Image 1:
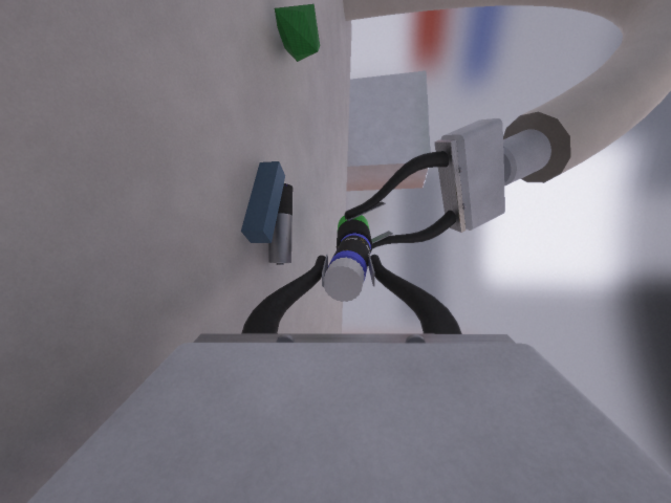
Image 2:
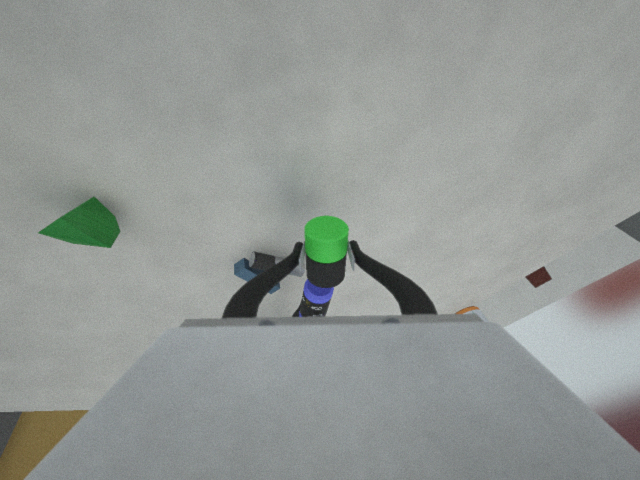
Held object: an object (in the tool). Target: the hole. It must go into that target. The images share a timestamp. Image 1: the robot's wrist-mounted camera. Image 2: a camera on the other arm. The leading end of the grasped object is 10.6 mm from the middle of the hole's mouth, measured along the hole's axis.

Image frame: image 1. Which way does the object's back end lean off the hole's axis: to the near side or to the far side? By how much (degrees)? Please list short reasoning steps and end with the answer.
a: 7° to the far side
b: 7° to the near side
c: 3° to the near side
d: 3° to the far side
Leading end at [355, 247]
50 mm back along its center line: [344, 277]
If it were straight, that would be at [358, 285]
The difference has a component of 8.6 px to the near side
At about 1.49 px/mm, that's 8.6 / 1.49 = 5.8 mm
Its back end leans asin(5.8 / 50) = 7° that way, so its leading end points to the far side
Answer: b

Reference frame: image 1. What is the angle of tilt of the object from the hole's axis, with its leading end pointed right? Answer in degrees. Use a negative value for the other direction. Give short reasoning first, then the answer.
Leading end at [355, 247]
50 mm back along its center line: [344, 277]
If it were straight, that would be at [358, 285]
The difference has a component of 12.7 px left
At about 1.77 px/mm, that's 12.7 / 1.77 = 7.2 mm
Its back end leans asin(7.2 / 50) = 8° that way, so its leading end points right
Answer: +8

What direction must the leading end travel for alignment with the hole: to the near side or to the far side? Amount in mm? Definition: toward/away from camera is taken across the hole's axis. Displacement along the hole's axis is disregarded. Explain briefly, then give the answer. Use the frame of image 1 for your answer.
Image 1: leading end at [355, 247], hole at [354, 247]
Image 2: leading end at [319, 285], hole at [325, 273]
Let g be the gap along the axis, d the offset away from image 1's camera, and s the offset to the right in image 1
s ≈ 0.8 mm
In image 1 it looks 0.3 mm out along the axis: 0.43 g + 0.9 d = 0.3
In image 2 it looks 8.8 mm out along the axis: 0.7 g - 0.18 d + 0.7 s = 8.8
Solving: g = 10.6 mm, d = -4.7 mm
Answer: 4.7 mm to the far side

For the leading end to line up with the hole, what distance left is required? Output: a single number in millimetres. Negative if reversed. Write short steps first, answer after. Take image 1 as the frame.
Leading end at [355, 247], hole at [354, 247]
Gap along the axis ≈ 10.6 mm
Pushed straight in, it lands at [355, 241]
Its miss has a component of 1.1 px right
Scale that way ≈ 1.31 px/mm
Offset = 1.1 / 1.31 = 0.8 mm
Answer: +0.8
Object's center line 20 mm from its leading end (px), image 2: [315, 299]
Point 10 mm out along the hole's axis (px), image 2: [325, 283]
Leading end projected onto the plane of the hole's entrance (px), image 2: [319, 275]

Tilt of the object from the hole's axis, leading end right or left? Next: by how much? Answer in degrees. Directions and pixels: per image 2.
8° right

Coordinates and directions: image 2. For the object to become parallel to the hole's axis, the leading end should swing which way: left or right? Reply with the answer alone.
Left

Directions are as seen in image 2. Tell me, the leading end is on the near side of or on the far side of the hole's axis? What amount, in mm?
1.9 mm to the near side

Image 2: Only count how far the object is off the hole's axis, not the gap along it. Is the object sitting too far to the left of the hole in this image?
Yes

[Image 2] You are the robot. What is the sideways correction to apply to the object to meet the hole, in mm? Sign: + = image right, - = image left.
+4.5 mm
